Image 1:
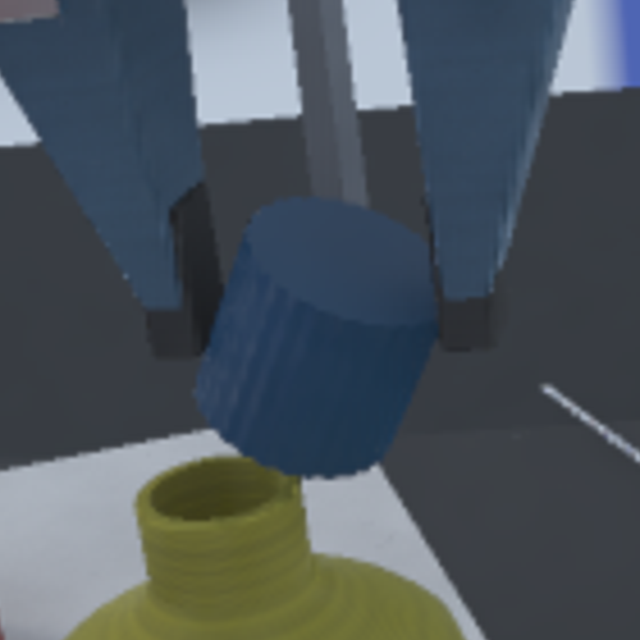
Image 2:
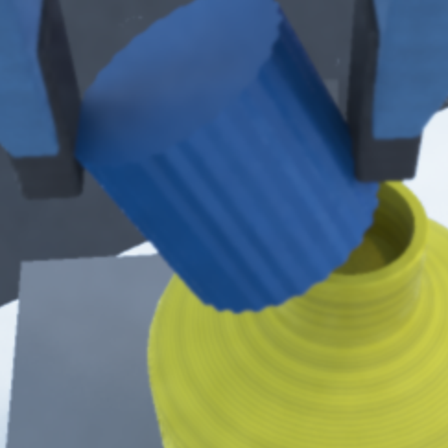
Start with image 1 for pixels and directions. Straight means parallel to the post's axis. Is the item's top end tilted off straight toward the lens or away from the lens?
Toward the lens, 18 degrees.

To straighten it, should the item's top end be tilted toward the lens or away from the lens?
Away from the lens, 18 degrees.

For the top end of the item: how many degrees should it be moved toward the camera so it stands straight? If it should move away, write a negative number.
-18°

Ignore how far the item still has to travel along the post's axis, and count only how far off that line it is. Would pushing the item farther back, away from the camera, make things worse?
Yes

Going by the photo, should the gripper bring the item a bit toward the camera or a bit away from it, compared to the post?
A bit toward the camera, 4 mm.

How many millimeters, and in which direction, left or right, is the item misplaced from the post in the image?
13 mm, right

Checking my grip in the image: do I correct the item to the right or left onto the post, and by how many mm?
Left, 13 mm

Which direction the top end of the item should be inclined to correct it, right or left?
It should be inclined to the left.

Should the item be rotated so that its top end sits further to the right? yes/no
no

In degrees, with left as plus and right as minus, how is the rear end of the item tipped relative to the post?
-22°
